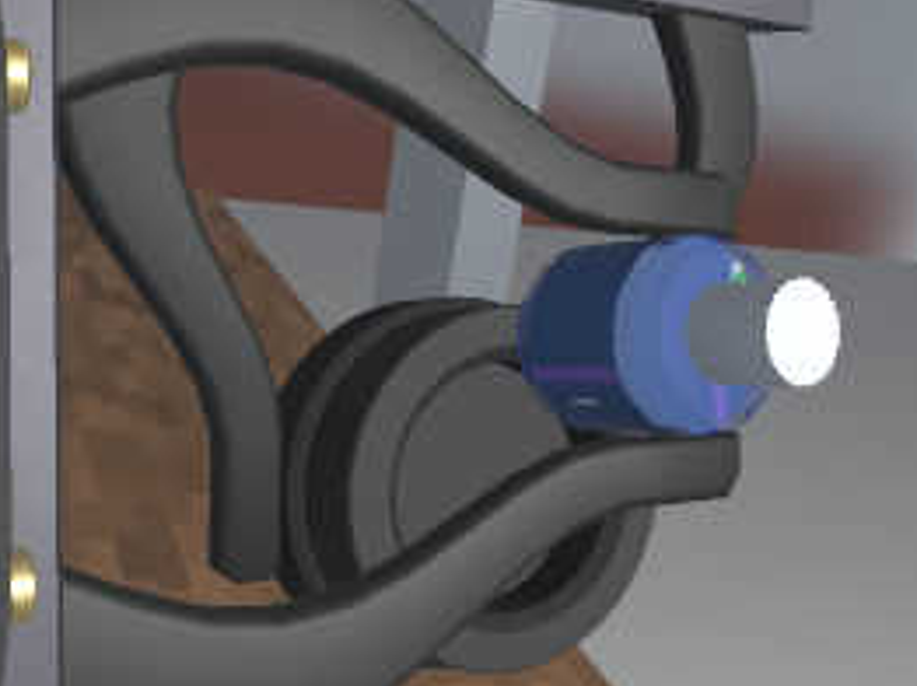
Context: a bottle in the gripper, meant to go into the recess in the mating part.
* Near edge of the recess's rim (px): (404, 487)
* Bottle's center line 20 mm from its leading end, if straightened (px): (690, 334)
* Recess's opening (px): (519, 487)
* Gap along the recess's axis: 9.4 mm
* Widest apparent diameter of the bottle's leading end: 149 px
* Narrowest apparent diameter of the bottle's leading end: 118 px
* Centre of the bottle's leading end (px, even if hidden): (583, 337)
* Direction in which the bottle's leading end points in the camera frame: [-0.69, 0.01, 0.73]
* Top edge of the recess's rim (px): (526, 361)
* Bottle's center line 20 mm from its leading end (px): (692, 334)
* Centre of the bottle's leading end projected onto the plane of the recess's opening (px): (539, 338)
